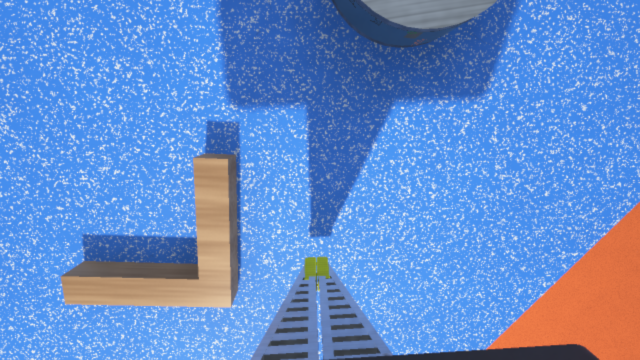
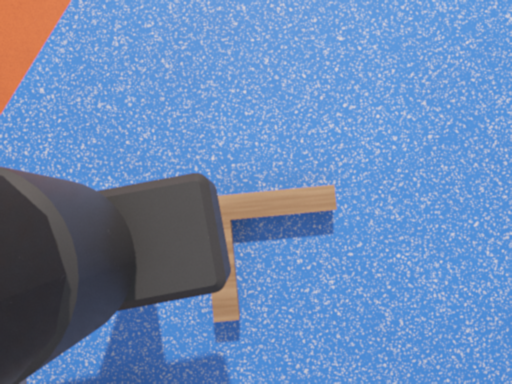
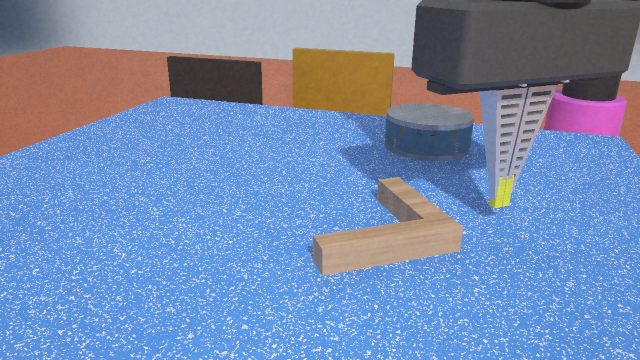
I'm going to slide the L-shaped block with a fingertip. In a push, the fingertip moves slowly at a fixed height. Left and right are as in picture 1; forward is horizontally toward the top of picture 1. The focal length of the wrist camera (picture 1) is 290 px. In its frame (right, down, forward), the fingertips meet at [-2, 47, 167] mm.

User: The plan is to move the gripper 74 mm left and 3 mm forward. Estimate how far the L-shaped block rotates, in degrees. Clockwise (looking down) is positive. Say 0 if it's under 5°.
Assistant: 0

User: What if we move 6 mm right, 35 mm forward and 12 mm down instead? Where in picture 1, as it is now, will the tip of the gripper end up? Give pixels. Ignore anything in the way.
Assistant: [325, 198]
